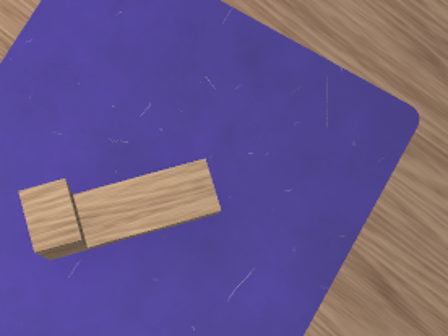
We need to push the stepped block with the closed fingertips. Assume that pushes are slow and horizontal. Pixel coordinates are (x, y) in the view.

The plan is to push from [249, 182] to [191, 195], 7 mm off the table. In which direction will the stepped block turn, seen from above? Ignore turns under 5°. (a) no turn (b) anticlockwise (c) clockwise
a
